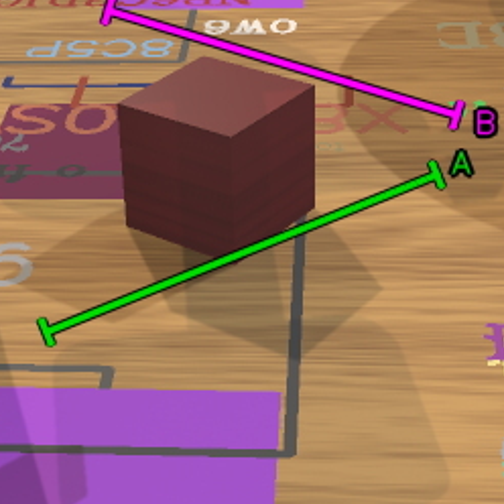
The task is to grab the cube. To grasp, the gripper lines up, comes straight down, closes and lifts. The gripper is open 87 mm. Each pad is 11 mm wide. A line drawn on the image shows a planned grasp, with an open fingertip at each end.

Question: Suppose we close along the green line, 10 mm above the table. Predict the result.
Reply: The fingers miss it, and close on air.
